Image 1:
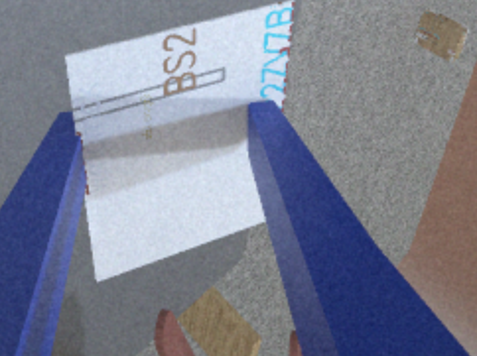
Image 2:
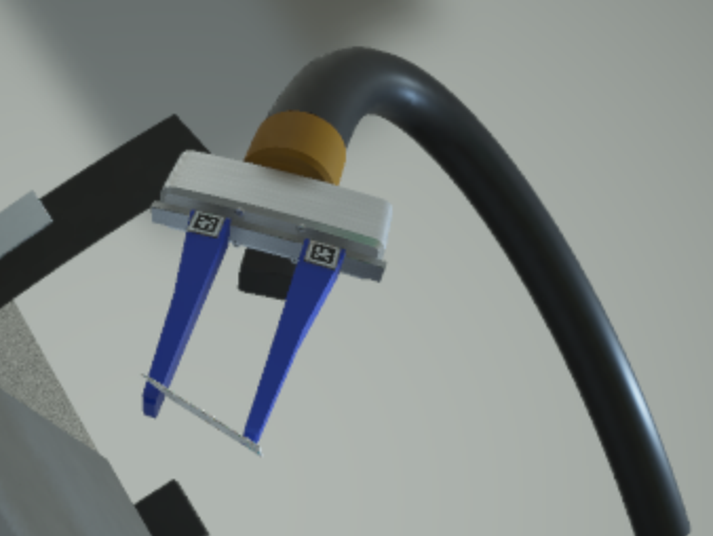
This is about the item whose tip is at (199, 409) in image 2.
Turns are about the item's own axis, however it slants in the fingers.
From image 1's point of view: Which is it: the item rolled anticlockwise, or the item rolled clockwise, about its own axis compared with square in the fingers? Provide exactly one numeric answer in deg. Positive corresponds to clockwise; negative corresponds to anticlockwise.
-15.8

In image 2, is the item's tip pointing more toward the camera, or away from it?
toward

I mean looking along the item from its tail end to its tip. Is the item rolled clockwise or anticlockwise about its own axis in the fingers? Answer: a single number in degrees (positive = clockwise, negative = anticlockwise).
-15.8

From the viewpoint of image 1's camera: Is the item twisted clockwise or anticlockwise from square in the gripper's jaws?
anticlockwise
